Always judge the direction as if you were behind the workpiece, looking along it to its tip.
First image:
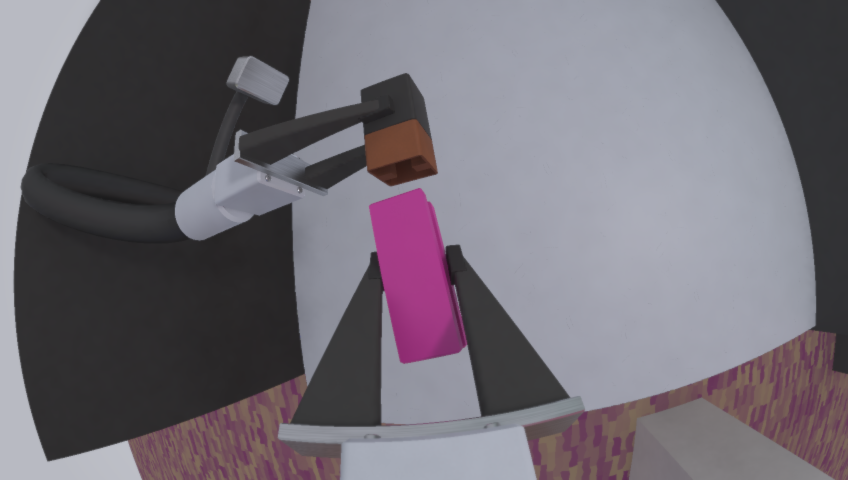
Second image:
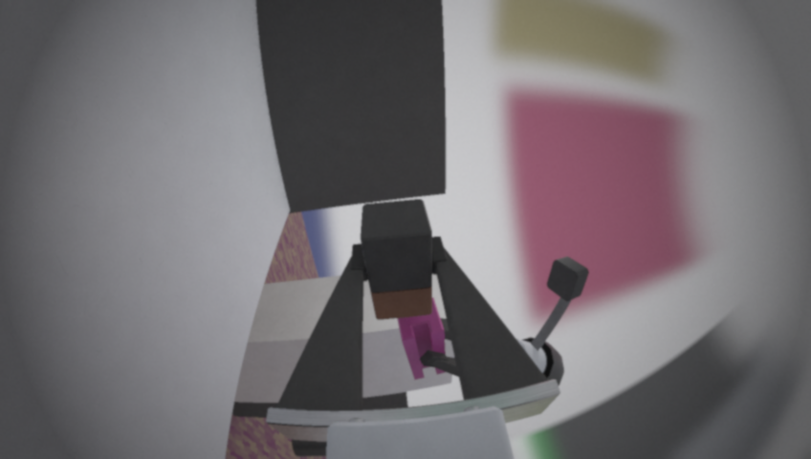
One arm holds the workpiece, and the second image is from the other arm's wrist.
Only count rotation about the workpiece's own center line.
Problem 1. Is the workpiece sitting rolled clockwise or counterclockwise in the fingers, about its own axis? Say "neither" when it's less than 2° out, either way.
Counterclockwise
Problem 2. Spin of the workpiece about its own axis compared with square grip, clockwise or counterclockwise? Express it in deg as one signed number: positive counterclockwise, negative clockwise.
15
